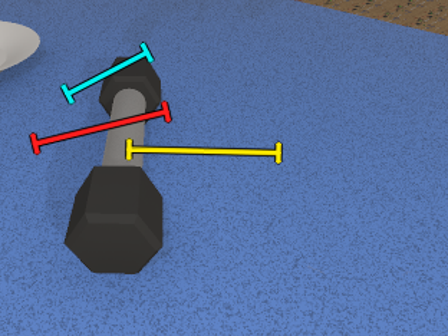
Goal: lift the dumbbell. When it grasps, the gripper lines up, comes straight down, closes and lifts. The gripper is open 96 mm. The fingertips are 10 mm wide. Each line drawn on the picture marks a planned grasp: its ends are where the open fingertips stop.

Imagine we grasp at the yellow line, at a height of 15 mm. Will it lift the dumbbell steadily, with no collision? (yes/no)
no
